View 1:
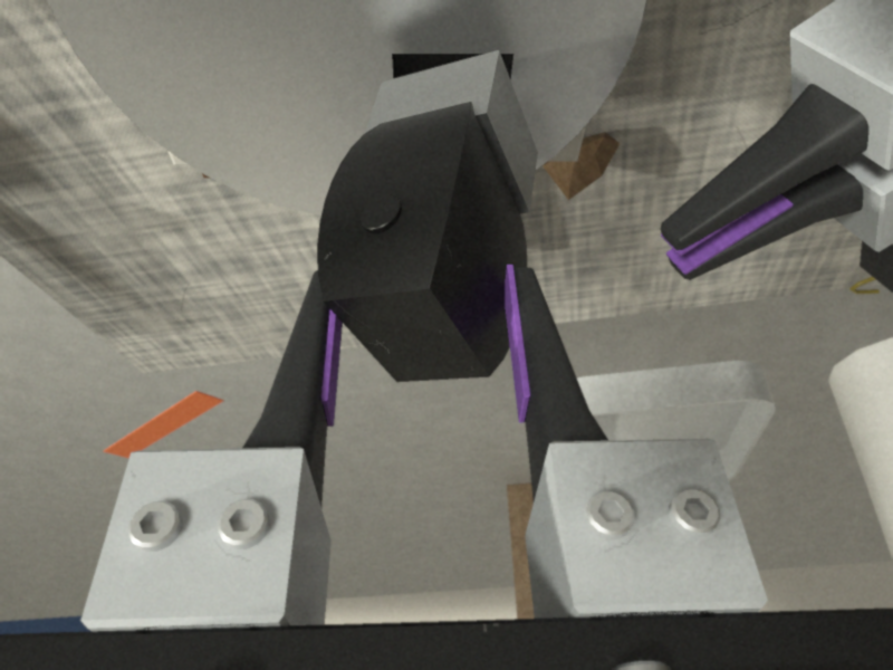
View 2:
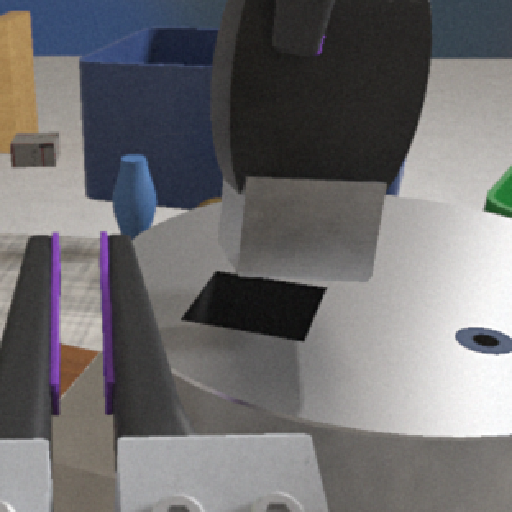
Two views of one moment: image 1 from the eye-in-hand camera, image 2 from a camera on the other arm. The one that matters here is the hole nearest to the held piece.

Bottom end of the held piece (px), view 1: (463, 114)
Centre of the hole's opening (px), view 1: (451, 104)
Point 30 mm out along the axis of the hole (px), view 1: (457, 226)
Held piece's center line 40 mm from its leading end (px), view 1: (420, 301)
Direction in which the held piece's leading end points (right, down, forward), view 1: [0.17, -0.84, 0.51]
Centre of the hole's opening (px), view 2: (256, 303)
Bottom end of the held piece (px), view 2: (288, 263)
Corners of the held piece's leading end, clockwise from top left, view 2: (220, 247), (330, 252), (366, 282), (239, 276)
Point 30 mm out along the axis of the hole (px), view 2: (267, 136)
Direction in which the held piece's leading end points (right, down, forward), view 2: [-0.05, 0.95, 0.32]
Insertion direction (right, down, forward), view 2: [0.03, 0.88, 0.48]
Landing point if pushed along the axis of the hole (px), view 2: (283, 312)
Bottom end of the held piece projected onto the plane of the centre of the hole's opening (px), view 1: (460, 79)
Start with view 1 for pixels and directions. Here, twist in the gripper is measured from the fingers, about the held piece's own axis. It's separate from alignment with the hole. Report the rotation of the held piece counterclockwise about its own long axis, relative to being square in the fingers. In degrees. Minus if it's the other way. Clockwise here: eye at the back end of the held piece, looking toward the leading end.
24
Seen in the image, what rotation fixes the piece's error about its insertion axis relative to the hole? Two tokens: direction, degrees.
clockwise 24
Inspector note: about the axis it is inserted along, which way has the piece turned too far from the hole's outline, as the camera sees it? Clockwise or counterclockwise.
counterclockwise
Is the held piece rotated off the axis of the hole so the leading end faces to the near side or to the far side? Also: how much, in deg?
Far side, 1°
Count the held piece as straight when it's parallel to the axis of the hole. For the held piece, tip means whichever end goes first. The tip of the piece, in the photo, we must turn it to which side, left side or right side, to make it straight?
left
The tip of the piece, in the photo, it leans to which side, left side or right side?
right
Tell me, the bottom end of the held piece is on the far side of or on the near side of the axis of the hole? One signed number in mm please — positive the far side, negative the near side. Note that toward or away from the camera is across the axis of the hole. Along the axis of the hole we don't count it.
-5.2
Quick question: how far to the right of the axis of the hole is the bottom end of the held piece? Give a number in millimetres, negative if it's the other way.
2.0
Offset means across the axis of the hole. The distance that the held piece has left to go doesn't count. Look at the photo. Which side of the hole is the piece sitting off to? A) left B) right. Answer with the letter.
B
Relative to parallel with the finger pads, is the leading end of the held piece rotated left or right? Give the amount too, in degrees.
Right, 11°
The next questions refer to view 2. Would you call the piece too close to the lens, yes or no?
Yes
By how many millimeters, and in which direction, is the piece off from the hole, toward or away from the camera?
2.6 mm toward the camera
